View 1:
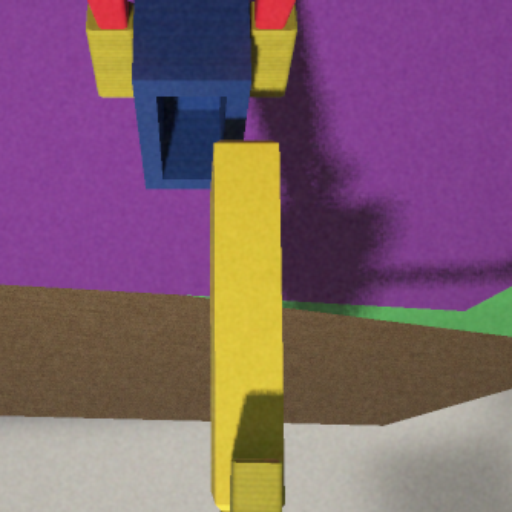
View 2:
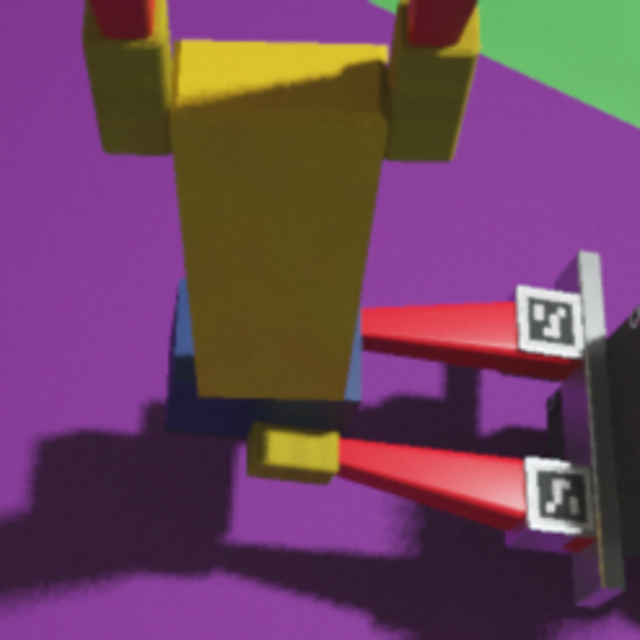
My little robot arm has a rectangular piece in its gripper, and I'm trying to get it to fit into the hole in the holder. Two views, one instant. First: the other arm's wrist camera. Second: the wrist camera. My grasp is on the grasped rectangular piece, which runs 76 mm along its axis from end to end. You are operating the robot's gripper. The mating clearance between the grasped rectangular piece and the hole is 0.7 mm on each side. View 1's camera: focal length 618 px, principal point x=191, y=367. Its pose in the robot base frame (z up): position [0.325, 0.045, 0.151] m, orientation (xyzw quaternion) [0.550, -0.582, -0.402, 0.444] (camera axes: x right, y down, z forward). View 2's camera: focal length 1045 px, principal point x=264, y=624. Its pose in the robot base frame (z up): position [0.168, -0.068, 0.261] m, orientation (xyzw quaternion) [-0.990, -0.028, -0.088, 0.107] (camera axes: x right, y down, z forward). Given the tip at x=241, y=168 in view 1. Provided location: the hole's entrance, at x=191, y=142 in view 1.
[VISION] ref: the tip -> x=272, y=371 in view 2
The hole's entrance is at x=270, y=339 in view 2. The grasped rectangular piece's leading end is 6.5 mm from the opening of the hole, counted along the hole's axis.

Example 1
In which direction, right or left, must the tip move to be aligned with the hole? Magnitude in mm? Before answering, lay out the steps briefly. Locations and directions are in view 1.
Tip at x=241, y=168, hole at x=191, y=142
Gap along the axis ≈ 6.5 mm
Pushed straight in, it lands at x=240, y=143
Its miss has a component of 48.8 px right
Scale that way ≈ 4.31 px/mm
Offset = 48.8 / 4.31 = 11.3 mm
So: Left, 11.3 mm
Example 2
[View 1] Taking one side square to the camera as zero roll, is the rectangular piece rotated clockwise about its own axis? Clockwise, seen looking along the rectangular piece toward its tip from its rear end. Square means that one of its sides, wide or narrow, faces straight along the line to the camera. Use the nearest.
Yes
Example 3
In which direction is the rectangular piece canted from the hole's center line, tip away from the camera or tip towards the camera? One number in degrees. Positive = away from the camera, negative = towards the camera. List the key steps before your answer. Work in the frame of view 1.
If it were straight, the rectangular piece would be seen about 56° from end-on
It's seen about 66° from end-on
Its rear end leans 66 - 56 = 10° away from the camera, so its tip points towards the camera
So: -10
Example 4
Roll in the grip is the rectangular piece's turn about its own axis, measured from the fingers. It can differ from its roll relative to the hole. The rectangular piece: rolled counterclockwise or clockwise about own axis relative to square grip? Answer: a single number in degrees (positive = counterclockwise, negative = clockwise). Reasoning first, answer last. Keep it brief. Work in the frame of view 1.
Across its tip, its midline runs from x=217, y=168 to x=265, y=168
Square in the fingers, that would run from x=217, y=168 to x=265, y=168
So it's rolled about 0°
So: 0
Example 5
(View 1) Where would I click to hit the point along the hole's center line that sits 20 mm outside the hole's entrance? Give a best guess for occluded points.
x=191, y=219
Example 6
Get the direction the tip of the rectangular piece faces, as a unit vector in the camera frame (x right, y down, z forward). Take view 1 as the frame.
[0.00, -0.99, 0.11]
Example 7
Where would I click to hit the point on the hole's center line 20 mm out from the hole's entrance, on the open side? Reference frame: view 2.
x=288, y=284
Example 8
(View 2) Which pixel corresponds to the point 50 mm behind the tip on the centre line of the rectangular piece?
x=276, y=205
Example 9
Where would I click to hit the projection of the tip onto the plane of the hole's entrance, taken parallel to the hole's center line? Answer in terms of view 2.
x=266, y=387
